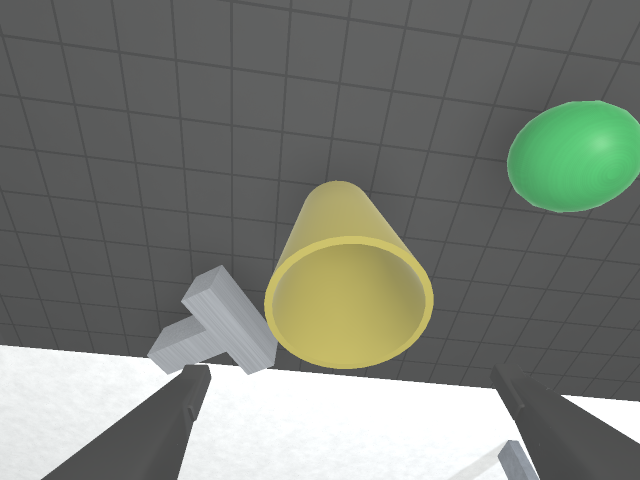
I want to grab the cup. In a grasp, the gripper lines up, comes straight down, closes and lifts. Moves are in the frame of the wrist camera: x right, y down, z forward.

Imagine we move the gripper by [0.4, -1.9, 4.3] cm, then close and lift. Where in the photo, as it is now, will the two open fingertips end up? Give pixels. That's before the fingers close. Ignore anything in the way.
[249, 295] and [450, 294]

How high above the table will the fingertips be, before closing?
9.8 cm

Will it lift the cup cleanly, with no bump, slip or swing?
Yes

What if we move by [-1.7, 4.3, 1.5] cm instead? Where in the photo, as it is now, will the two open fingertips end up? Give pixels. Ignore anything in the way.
[179, 463] and [426, 463]

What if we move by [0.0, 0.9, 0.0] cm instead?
[210, 397] and [490, 396]

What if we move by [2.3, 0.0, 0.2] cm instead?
[277, 369] and [554, 368]

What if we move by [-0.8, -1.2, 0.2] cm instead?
[188, 336] and [464, 335]

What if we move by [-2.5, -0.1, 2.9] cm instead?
[177, 342] and [398, 341]

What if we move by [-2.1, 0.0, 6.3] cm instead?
[213, 322] and [390, 322]

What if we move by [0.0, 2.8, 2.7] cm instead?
[232, 409] and [456, 409]
